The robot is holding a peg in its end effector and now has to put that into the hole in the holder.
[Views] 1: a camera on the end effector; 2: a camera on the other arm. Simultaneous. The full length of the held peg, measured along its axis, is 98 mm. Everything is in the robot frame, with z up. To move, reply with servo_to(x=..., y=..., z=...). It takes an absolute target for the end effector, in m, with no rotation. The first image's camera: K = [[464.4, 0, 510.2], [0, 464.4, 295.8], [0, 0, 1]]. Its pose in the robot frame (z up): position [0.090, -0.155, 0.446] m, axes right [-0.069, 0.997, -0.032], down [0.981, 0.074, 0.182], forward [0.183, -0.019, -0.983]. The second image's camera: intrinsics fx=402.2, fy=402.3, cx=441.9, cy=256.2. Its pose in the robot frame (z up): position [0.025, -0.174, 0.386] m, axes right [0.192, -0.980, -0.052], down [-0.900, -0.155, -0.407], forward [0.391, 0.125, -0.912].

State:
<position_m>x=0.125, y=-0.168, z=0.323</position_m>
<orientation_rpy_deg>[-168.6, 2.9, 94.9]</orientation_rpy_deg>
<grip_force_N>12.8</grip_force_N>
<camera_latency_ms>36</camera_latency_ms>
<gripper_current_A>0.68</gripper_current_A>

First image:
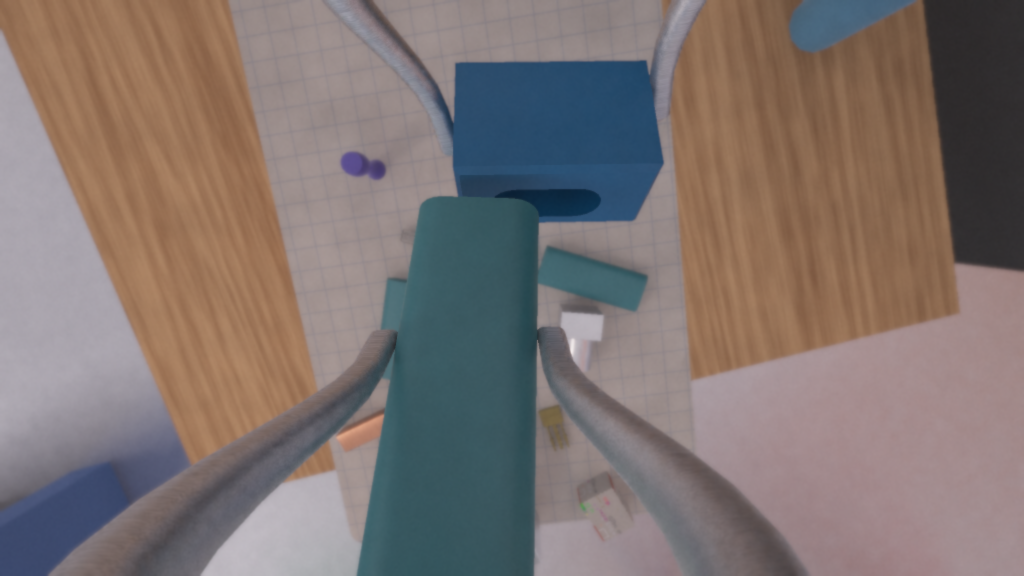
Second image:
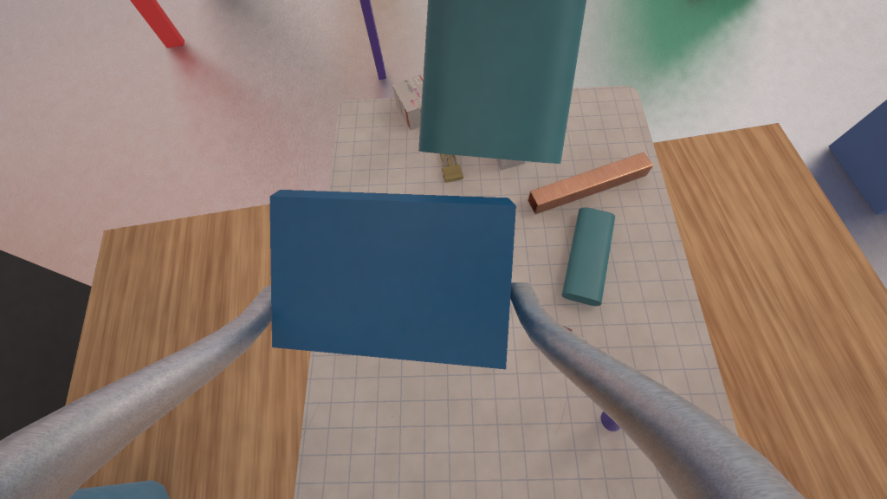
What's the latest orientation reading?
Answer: [-168.6, 2.9, 94.9]
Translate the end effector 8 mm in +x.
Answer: servo_to(x=0.133, y=-0.168, z=0.323)
